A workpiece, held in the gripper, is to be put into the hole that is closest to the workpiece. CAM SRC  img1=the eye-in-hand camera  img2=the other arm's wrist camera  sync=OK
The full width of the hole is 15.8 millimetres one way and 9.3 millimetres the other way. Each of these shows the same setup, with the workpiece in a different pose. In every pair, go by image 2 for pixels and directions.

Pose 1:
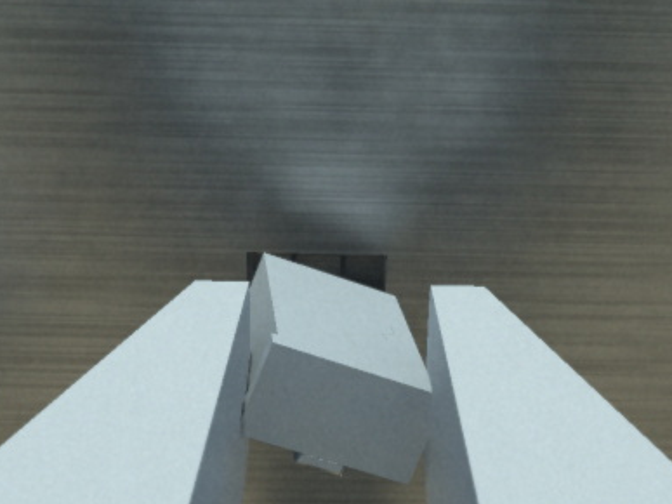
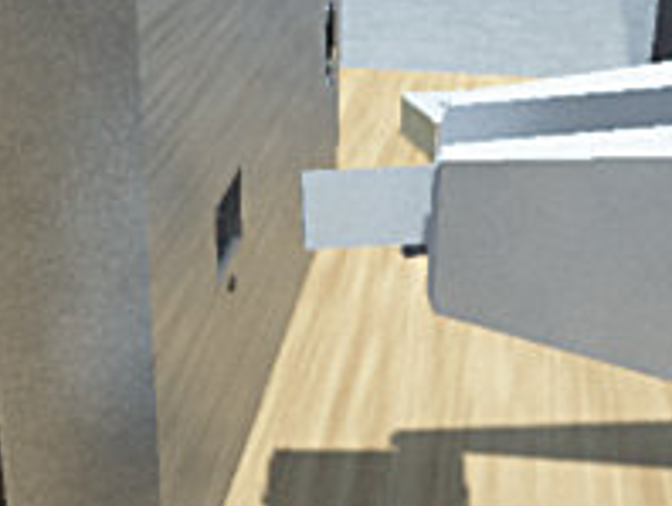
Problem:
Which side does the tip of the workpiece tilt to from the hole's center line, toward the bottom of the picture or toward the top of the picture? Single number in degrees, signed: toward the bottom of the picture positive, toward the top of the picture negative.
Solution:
6
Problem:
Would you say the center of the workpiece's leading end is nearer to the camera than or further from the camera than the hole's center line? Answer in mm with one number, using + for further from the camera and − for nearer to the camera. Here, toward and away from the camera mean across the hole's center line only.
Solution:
-0.6
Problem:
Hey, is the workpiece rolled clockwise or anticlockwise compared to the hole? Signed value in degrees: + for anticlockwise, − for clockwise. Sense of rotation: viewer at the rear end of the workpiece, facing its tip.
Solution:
-21
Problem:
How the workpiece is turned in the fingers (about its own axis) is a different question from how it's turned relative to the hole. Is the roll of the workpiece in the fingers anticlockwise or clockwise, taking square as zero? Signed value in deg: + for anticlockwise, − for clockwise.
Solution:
-20

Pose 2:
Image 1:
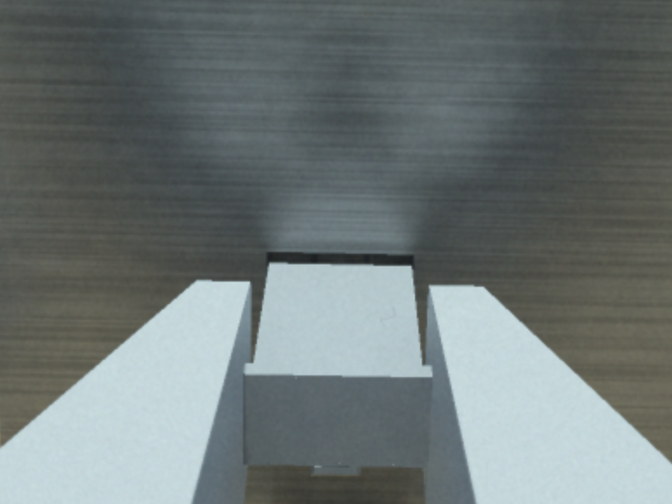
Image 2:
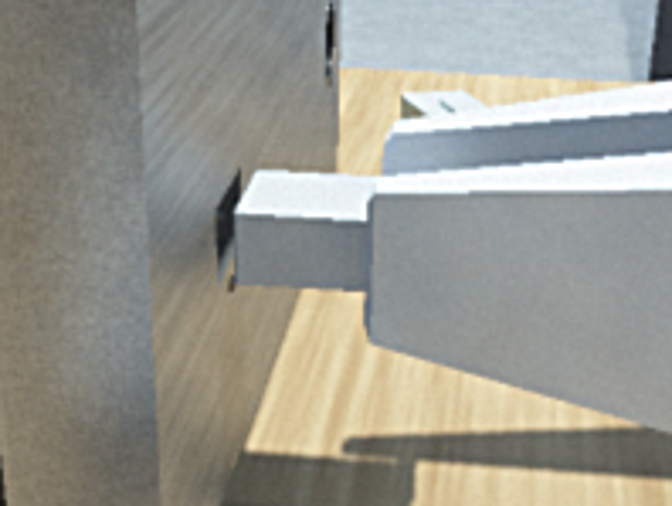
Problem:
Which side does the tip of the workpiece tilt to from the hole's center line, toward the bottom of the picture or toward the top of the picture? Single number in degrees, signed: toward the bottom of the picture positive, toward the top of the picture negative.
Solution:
0
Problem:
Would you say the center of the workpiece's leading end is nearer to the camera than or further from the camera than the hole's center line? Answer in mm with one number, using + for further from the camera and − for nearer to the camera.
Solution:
0.0
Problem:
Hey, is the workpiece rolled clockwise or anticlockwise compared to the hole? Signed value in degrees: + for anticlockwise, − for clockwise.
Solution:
0
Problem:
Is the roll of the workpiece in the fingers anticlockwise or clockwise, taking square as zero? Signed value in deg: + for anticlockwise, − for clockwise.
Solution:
0

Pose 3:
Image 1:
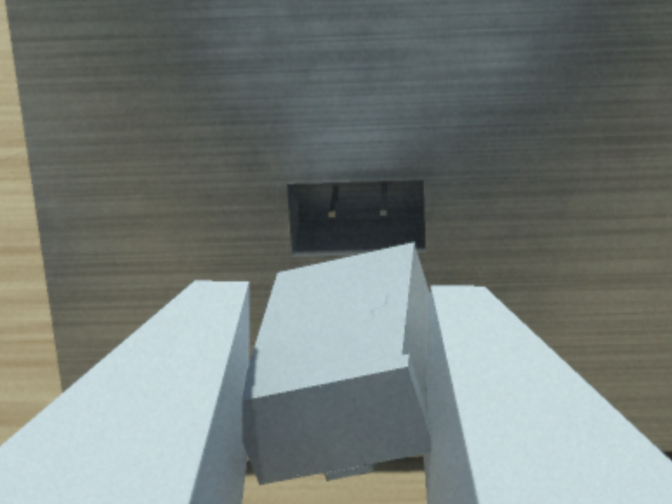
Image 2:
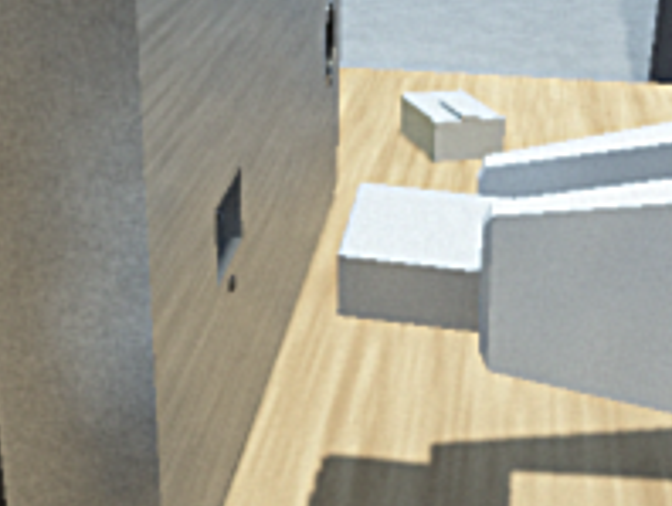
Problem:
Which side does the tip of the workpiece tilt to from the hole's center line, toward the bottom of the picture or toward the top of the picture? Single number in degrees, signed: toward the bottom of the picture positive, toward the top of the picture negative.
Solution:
-3
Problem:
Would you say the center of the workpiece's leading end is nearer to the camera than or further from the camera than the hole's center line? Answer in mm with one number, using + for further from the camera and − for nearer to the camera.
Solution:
1.2
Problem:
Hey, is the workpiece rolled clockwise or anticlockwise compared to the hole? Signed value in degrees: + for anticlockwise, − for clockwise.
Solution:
13
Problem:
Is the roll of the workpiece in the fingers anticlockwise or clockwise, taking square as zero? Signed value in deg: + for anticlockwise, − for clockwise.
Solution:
18

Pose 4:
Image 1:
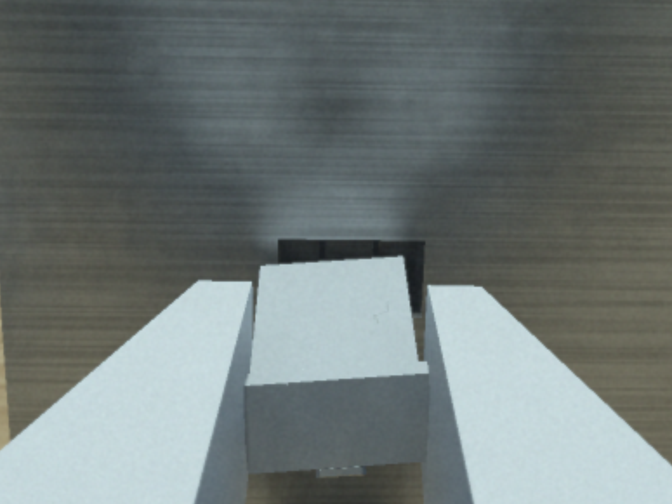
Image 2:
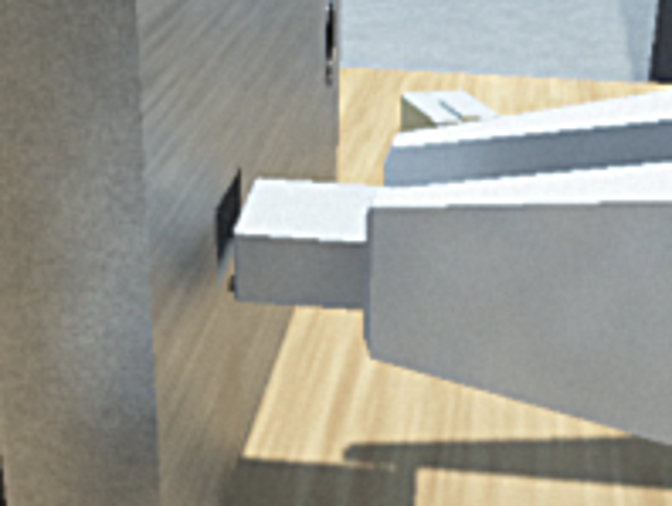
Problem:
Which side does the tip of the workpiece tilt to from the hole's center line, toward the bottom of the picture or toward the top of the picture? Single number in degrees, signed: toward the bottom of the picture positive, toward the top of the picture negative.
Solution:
0
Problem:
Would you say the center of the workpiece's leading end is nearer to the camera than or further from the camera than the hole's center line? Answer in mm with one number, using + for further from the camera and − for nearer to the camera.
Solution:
-1.3
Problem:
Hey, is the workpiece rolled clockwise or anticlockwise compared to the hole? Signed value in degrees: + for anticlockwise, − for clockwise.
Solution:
5
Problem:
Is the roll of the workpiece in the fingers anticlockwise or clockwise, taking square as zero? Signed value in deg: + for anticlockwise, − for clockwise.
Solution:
5

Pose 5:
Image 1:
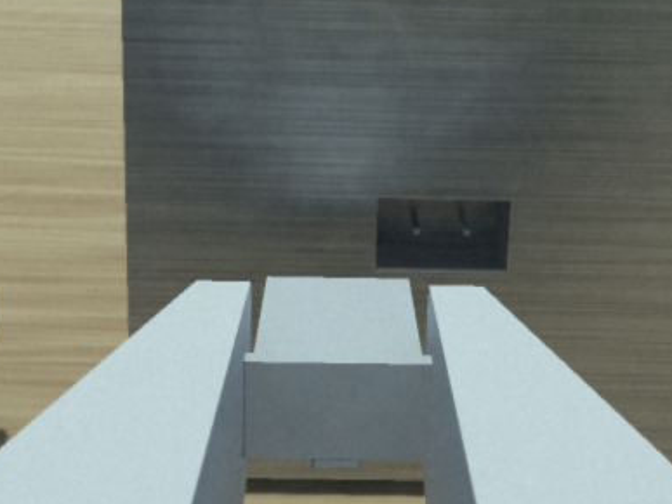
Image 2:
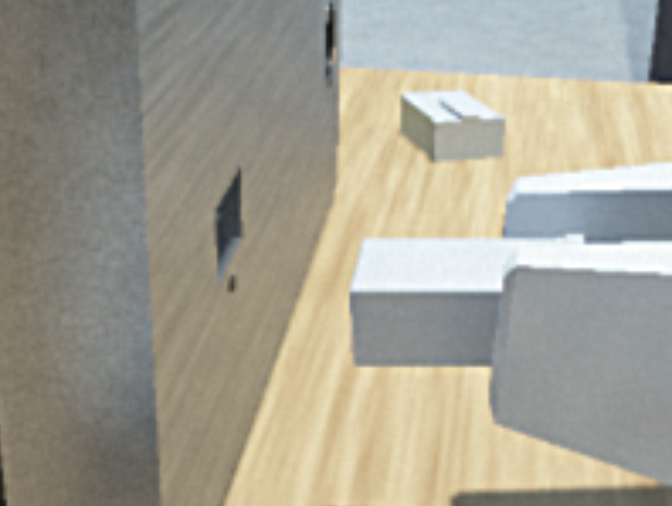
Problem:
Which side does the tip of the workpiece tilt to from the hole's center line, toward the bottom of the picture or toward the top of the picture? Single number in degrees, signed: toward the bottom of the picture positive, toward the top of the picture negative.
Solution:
3
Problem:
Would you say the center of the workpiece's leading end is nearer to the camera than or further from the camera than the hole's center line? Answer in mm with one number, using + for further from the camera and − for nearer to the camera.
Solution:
-10.3
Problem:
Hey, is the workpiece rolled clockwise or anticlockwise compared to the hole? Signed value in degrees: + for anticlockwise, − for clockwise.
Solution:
0
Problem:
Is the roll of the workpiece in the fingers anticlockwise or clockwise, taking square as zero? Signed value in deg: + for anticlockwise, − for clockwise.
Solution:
0
